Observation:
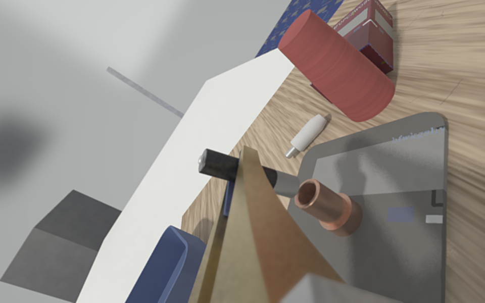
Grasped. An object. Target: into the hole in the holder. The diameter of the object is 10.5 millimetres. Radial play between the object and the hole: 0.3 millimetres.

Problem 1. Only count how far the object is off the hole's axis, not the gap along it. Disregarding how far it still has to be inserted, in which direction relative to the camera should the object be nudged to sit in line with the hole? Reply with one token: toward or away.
toward
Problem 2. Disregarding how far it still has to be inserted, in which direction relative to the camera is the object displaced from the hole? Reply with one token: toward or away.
away
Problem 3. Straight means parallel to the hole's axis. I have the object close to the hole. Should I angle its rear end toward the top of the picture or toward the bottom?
Top
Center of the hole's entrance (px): (306, 192)
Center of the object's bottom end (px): (293, 187)
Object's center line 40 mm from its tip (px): (211, 163)
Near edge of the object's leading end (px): (298, 190)
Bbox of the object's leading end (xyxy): [287, 176, 300, 198]
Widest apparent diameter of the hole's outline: 24 px
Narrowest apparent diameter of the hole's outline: 15 px
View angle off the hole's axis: 53.3 degrees
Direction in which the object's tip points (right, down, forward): [0.90, 0.29, 0.32]
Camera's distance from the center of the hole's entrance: 12.2 cm
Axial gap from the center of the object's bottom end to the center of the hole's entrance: 0.61 cm
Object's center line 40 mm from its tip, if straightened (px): (222, 142)
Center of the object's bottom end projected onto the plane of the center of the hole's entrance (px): (302, 193)
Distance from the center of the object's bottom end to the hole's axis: 0.21 cm
